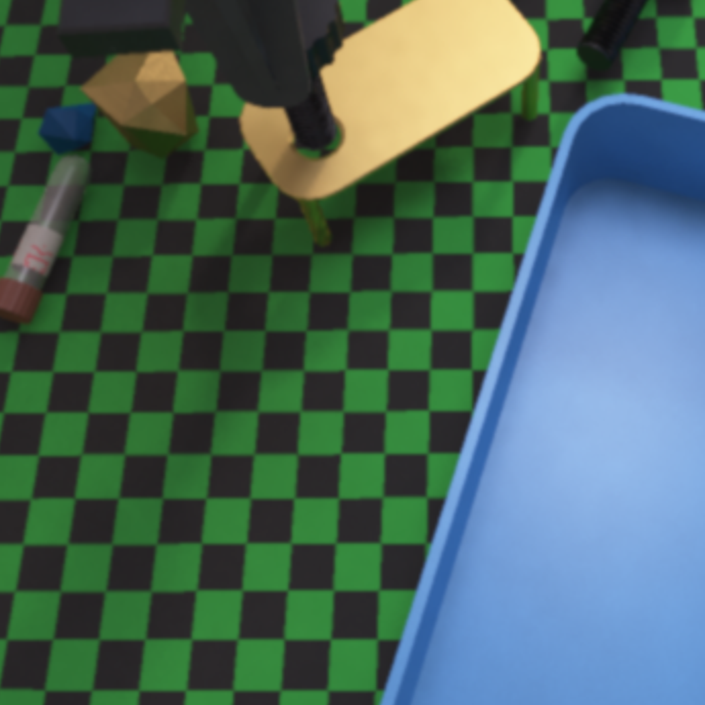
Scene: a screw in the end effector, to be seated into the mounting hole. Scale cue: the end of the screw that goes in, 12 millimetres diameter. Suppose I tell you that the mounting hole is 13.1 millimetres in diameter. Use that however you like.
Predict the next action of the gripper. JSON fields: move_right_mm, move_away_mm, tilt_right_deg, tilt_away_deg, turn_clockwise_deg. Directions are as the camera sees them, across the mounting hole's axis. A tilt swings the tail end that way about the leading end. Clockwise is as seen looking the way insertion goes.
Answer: {"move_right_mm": 0.0, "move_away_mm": 0.0, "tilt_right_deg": 0, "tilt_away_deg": 0, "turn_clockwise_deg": 0}
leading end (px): (315, 132)
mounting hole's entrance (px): (316, 135)
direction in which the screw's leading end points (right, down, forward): [0.02, 0.39, 0.92]
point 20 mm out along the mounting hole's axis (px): (303, 95)
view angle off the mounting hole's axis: 31.7 degrees
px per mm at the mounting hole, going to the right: 3.7
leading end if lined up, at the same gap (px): (315, 132)
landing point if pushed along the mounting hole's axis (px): (316, 135)
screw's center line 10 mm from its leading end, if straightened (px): (309, 113)
